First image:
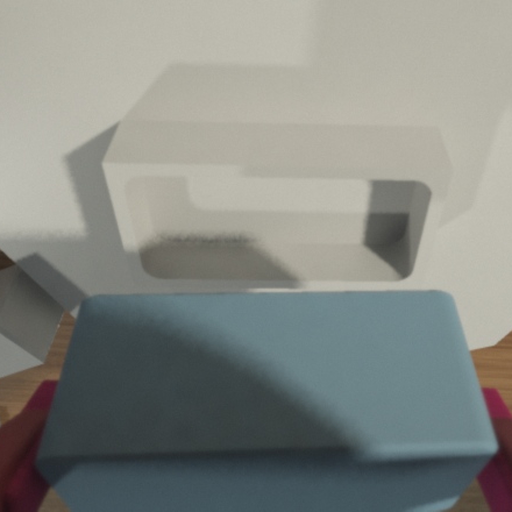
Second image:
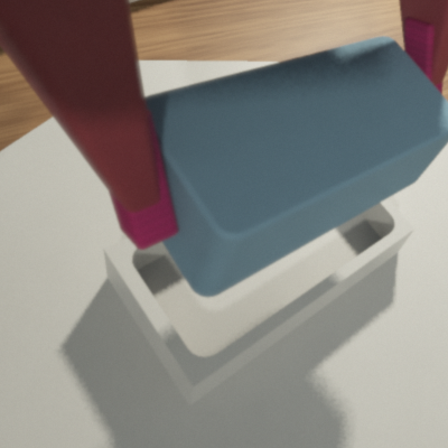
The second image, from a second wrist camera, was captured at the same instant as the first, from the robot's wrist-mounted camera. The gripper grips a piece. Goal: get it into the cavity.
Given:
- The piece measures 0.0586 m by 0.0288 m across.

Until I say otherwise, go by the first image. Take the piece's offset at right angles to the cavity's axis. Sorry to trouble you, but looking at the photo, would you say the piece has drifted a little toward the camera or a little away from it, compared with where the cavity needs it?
toward
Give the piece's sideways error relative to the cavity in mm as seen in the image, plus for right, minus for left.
-1 mm
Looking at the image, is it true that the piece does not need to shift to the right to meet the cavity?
No
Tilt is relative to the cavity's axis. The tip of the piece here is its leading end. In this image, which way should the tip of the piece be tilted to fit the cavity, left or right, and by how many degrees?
Right, 3 degrees
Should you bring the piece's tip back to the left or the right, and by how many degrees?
The right, 3°
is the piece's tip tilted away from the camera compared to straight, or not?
no
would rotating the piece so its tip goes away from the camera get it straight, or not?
yes
